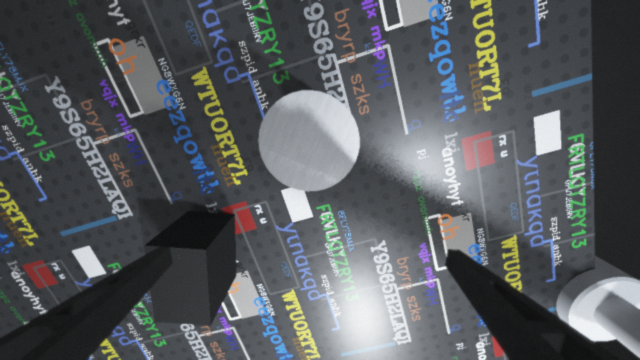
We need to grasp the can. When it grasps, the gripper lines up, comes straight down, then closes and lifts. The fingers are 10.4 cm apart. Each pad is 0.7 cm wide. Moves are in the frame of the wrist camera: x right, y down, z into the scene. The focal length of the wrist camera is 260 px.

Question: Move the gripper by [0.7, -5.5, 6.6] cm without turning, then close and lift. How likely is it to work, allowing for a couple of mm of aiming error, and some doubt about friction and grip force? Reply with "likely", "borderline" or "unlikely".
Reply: likely

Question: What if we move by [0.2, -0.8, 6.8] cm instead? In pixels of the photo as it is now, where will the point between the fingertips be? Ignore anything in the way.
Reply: [315, 212]

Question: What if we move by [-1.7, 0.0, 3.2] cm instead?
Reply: [275, 236]

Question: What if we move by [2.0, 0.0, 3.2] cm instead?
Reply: [349, 237]

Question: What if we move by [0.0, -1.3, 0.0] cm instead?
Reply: [307, 222]

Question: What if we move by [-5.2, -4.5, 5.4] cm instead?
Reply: [222, 152]

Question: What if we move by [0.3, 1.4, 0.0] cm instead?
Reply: [315, 292]

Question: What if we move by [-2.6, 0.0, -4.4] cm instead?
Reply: [171, 319]
